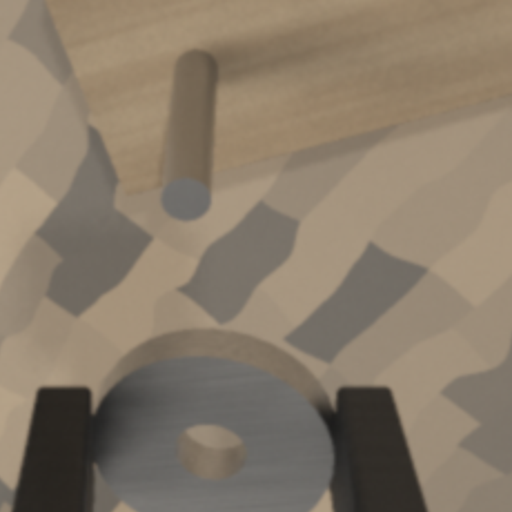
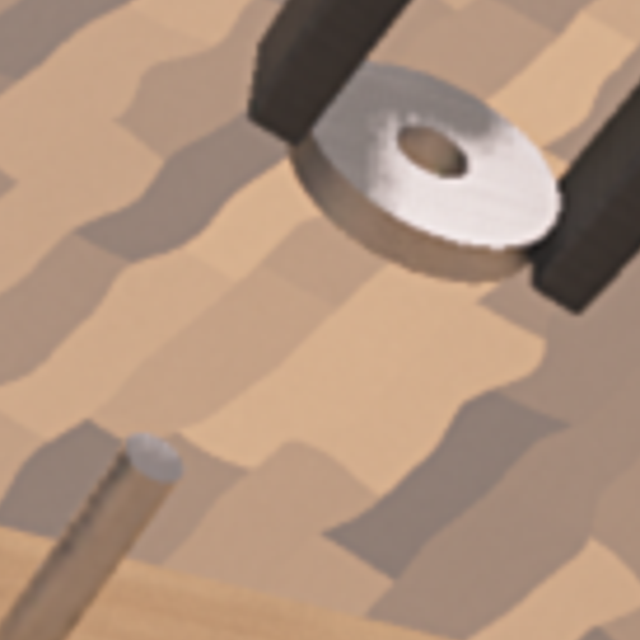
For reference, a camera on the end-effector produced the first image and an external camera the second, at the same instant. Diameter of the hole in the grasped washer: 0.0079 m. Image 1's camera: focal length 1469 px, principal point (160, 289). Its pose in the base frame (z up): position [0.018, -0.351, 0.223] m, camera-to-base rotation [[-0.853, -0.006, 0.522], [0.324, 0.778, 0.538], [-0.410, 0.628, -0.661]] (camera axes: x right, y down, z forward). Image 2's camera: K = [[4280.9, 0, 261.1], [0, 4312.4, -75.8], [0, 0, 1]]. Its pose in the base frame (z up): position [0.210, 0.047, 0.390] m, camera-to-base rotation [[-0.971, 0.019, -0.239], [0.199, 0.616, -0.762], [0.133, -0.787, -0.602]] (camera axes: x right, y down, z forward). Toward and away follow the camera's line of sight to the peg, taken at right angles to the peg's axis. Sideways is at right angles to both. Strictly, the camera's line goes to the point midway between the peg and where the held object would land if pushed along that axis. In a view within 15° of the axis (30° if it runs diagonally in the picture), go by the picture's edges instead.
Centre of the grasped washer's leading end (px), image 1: (216, 421)

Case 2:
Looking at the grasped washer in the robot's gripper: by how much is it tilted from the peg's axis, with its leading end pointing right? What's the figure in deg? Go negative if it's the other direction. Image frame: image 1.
6.1

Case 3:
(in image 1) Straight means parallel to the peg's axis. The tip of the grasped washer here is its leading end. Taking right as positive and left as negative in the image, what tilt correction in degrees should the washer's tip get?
-6.1°
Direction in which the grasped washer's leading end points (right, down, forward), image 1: [0.16, -0.58, 0.80]
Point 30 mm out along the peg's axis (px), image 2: (300, 249)

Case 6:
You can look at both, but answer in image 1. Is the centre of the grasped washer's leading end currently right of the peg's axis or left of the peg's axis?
Right

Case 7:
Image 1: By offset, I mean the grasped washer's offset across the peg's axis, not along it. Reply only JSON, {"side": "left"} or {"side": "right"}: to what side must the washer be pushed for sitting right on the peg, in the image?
{"side": "left"}
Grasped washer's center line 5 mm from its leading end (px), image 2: (432, 152)
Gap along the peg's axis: 42.8 mm
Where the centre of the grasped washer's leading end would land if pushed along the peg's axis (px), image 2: (197, 492)
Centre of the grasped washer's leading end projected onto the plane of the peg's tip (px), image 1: (224, 213)
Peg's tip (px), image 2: (154, 457)
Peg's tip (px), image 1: (186, 199)

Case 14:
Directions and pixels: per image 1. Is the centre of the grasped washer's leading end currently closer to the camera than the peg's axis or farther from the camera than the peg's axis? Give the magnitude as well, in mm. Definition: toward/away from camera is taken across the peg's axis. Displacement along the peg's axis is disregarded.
Farther, 1.8 mm

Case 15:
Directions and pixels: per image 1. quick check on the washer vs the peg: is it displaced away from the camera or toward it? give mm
away from the camera, 1.8 mm
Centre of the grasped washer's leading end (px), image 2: (411, 191)
